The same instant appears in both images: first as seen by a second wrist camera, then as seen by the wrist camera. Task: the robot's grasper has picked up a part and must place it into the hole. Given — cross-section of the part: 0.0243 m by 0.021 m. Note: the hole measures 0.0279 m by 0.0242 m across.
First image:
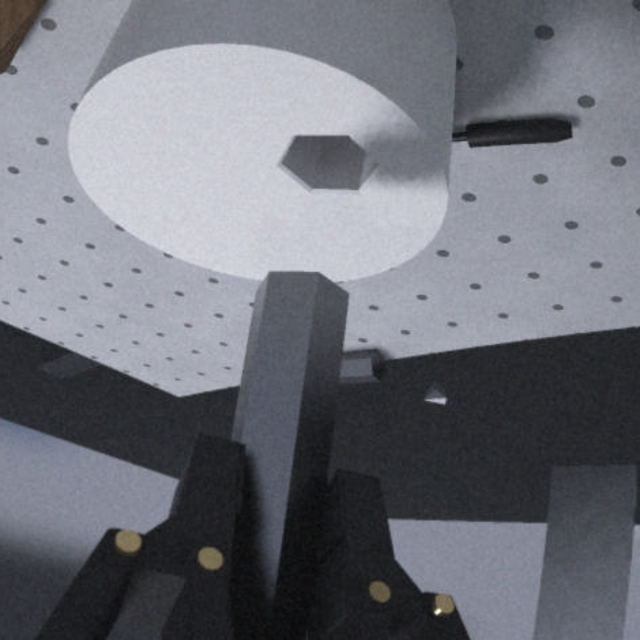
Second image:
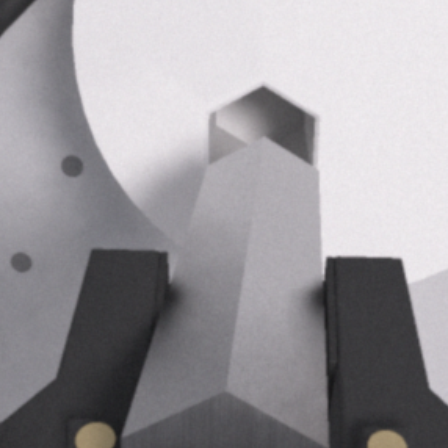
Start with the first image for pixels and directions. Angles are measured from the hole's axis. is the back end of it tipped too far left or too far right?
right
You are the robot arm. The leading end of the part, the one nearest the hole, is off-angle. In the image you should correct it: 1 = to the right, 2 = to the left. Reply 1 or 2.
1
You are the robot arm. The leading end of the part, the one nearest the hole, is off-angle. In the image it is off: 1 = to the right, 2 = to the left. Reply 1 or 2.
2
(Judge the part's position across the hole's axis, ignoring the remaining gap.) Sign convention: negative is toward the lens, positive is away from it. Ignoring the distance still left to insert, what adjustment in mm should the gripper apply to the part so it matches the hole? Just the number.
-1.2
